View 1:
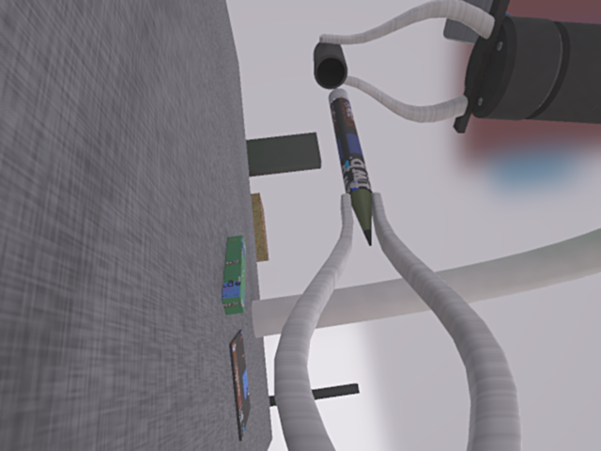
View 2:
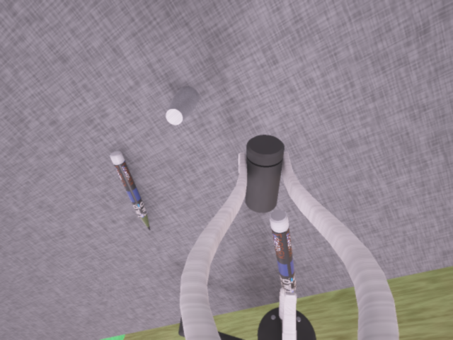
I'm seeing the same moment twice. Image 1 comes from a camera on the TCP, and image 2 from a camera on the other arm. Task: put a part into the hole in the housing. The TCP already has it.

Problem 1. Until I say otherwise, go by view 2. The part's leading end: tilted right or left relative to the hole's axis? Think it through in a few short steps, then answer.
Leading end at (278, 215)
50 mm back along its center line: (285, 260)
If it were straight, that would be at (272, 257)
The difference has a component of 13.3 px right
At about 1.35 px/mm, that's 13.3 / 1.35 = 9.9 mm
Its rear end leans asin(9.9 / 50) = 11° that way, so its leading end points left
Answer: Left
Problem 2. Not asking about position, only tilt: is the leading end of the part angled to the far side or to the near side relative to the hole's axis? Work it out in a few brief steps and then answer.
Leading end at (278, 215)
50 mm back along its center line: (285, 260)
If it were straight, that would be at (272, 257)
The difference has a component of 2.4 px to the near side
At about 1.18 px/mm, that's 2.4 / 1.18 = 2.0 mm
Its rear end leans asin(2.0 / 50) = 2° that way, so its leading end points to the far side
Answer: Far side
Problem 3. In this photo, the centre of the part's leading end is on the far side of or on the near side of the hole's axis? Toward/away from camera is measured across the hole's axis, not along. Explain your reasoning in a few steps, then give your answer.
View 2: leading end at (278, 215), hole at (261, 201)
View 1: leading end at (337, 96), hole at (330, 72)
Let g be the gap along the axis, d the offset away from view 2's camera, and s the offset to the right in view 2
s ≈ 11.9 mm
In view 2 it looks 8.0 mm out along the axis: 0.67 g - 0.74 d + 0.04 s = 8.0
In view 1 it looks 2.0 mm across the axis (right is positive): -1.0 d - 0.06 s = 2.0
Solving: g = 8.2 mm, d = -2.7 mm
Answer: Near side
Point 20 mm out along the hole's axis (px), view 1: (332, 83)
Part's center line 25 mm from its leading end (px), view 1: (343, 120)
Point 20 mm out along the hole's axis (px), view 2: (259, 220)
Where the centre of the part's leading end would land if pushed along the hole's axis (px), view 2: (279, 206)
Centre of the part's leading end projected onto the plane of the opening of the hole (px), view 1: (337, 92)
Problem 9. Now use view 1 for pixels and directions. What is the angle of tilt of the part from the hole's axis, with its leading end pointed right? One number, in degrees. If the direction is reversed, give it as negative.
-1
